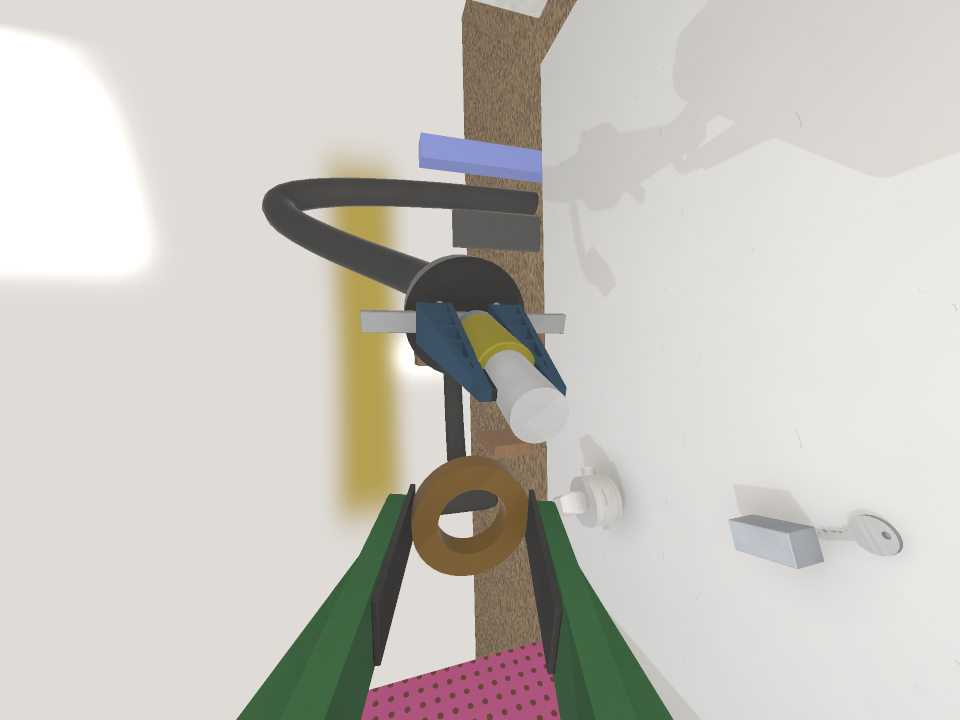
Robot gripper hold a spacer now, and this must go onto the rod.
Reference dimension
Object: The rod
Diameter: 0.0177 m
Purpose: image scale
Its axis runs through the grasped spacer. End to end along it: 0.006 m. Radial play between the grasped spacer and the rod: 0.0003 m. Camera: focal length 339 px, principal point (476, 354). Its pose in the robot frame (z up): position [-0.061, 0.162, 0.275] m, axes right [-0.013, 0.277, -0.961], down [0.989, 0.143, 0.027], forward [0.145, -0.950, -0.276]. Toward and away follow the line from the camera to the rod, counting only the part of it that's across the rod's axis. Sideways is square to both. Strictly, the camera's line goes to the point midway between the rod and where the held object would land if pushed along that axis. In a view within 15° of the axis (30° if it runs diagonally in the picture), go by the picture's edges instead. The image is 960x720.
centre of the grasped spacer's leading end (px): (468, 508)
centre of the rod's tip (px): (539, 416)
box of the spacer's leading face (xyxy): [411, 455, 521, 558]
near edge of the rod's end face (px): (530, 390)
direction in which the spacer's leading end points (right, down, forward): [-0.23, -0.17, 0.96]
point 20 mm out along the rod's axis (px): (572, 459)
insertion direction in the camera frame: [-0.20, -0.32, 0.93]
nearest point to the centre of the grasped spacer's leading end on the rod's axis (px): (548, 426)
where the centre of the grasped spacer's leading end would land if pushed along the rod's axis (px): (464, 493)

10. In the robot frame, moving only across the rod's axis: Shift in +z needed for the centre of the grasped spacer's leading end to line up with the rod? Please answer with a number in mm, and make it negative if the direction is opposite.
-20.2

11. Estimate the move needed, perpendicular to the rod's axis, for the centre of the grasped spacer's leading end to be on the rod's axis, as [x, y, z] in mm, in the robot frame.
[-23.7, 5.8, -20.2]

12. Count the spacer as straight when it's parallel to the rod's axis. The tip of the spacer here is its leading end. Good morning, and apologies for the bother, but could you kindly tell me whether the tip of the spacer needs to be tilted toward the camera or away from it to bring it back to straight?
Toward

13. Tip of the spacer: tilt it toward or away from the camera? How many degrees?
Toward, 7°

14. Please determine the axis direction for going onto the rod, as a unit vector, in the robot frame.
[-0.18, -0.98, -0.07]

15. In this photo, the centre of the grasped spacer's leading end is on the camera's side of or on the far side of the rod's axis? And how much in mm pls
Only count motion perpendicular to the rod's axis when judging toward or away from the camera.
13.3 mm to the far side

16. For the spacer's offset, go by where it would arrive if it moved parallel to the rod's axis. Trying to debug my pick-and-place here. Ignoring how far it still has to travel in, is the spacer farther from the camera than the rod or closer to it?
Farther

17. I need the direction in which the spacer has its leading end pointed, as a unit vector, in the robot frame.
[-0.03, -1.00, -0.04]

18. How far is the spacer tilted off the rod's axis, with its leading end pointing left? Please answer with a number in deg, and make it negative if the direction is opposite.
5
